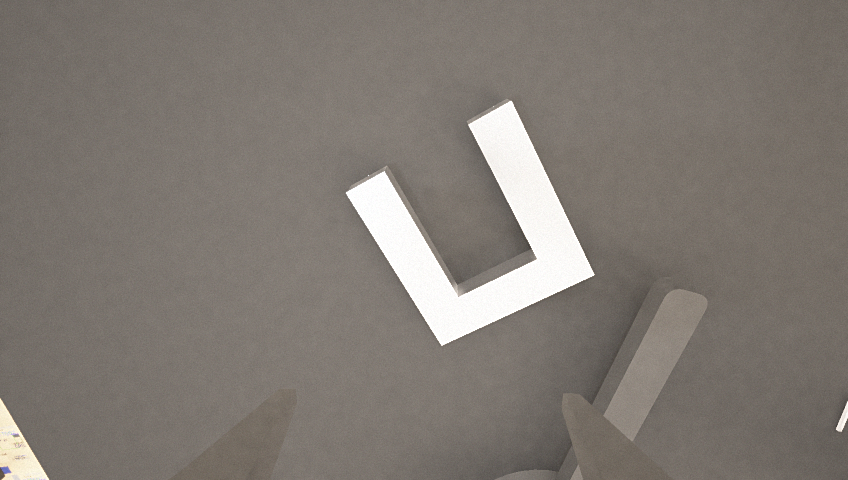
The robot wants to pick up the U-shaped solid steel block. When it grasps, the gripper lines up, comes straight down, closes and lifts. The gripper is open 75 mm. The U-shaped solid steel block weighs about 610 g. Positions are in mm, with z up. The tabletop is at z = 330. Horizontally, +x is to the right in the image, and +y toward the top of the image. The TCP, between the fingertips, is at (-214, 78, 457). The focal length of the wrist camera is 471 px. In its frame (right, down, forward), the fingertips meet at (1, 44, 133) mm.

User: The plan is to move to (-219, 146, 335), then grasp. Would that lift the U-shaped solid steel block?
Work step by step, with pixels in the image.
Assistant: Open fingertips: (346, 109) and (504, 110)
Their height above the table: 5 mm
Way in: a finger hits the U-shaped solid steel block at (514, 106).
Answer: No
